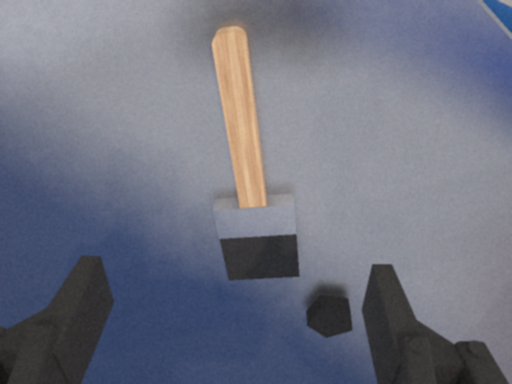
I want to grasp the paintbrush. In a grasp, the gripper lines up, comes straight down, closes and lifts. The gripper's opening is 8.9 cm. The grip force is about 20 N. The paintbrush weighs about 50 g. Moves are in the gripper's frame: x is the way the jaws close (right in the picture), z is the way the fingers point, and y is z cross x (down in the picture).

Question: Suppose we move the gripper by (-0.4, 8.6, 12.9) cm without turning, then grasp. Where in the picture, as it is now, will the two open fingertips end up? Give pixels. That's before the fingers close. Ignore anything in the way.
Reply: (184, 226) and (308, 229)

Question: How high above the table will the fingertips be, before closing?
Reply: 0.9 cm

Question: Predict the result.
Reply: It's held firmly, and lifts cleanly.

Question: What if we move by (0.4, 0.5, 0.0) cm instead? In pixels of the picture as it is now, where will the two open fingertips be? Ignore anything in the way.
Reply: (122, 290) and (376, 298)

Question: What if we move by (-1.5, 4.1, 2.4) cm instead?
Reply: (110, 302) and (308, 308)

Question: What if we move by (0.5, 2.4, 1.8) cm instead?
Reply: (146, 287) and (362, 293)

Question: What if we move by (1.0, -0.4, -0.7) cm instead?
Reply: (128, 289) and (403, 297)

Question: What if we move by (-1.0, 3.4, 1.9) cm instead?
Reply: (115, 300) and (322, 307)

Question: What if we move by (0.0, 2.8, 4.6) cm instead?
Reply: (151, 247) and (339, 252)

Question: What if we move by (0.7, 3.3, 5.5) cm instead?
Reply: (171, 243) and (350, 248)

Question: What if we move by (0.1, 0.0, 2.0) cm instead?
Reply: (128, 240) and (360, 247)
